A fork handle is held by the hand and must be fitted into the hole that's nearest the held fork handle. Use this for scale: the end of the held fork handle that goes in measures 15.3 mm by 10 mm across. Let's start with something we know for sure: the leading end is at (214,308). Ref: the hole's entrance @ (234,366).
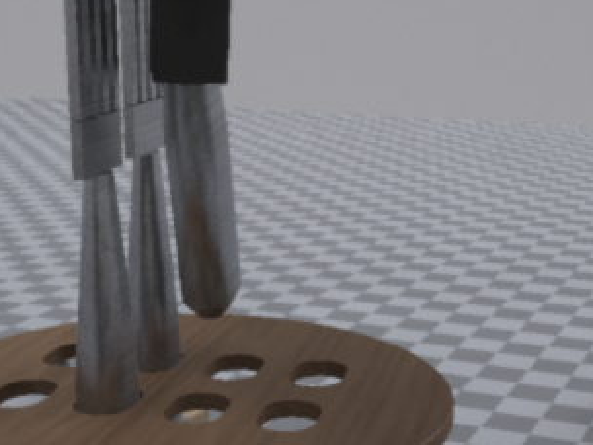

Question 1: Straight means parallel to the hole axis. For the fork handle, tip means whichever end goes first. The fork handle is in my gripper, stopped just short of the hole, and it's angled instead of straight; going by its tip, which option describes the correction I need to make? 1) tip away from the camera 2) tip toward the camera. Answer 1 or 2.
2
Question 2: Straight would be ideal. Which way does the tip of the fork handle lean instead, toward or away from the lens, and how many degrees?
Away from the lens, 14.7°
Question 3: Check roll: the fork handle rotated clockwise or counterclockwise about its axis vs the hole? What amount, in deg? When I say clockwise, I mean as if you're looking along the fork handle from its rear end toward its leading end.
7.3° clockwise
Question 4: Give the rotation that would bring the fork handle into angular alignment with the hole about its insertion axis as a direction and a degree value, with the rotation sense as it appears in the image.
anticlockwise 7.3 deg
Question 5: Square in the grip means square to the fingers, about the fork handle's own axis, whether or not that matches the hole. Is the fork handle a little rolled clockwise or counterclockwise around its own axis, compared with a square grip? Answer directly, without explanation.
clockwise
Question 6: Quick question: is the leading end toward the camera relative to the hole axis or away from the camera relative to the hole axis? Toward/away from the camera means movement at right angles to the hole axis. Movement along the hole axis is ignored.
away
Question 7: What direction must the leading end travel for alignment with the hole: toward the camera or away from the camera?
toward
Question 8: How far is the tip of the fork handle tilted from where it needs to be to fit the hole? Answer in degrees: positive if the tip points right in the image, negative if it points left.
+4.0°
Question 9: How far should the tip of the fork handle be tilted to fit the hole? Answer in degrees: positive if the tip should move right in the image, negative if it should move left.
-4.0°
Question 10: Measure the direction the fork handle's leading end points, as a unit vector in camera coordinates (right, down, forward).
[0.05, 0.85, 0.52]
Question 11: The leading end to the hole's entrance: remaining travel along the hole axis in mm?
11 mm
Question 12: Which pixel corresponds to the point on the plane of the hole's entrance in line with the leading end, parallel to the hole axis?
(214,360)
